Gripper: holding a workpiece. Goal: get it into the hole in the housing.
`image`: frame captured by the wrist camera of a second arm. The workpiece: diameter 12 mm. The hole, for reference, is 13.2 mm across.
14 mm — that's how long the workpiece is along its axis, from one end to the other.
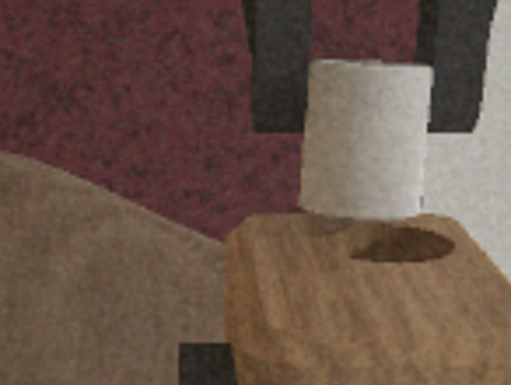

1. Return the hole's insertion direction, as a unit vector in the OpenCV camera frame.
[0.00, 0.93, 0.36]
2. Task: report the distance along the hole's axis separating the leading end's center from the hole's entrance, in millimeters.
2.4 mm
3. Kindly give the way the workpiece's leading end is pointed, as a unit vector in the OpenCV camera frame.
[-0.04, 0.97, 0.26]
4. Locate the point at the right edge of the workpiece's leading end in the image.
(419,212)
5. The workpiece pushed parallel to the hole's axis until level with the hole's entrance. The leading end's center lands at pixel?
(357,231)
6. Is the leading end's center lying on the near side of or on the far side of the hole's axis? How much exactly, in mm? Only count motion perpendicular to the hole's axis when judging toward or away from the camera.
far side, 3.5 mm
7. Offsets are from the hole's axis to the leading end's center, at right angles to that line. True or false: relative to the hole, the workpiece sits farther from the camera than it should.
True
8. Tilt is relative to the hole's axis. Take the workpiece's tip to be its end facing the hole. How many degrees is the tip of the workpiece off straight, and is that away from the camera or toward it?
6°, toward the camera
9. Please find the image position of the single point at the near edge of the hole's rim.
(386,263)
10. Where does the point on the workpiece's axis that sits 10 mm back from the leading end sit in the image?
(367,108)
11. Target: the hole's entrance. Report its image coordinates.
(387,242)
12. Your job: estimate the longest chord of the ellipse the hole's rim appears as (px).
135 px
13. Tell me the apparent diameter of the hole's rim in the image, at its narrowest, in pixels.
38 px
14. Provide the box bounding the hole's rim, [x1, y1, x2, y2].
[320, 224, 455, 263]
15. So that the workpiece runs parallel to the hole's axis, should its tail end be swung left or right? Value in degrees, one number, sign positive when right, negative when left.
-1
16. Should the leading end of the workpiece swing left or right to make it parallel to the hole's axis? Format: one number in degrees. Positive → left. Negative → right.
-1
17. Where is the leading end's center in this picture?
(358,208)
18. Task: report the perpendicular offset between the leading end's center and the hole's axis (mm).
4.6 mm
